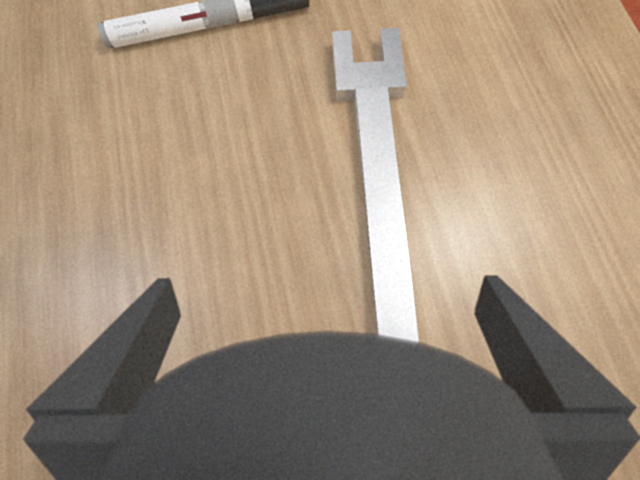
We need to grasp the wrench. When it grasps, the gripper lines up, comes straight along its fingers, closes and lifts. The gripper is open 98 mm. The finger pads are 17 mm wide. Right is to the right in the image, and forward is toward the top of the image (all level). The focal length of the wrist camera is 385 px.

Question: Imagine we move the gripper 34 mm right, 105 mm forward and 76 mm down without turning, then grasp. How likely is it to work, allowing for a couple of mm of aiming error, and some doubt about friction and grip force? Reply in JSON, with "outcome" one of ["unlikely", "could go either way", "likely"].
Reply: {"outcome": "likely"}
